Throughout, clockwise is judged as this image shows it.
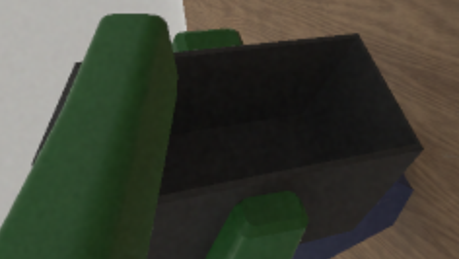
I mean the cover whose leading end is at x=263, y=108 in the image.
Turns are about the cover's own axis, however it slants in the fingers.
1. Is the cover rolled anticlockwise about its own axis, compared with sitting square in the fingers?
yes
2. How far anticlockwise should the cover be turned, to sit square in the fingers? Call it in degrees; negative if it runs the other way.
-6
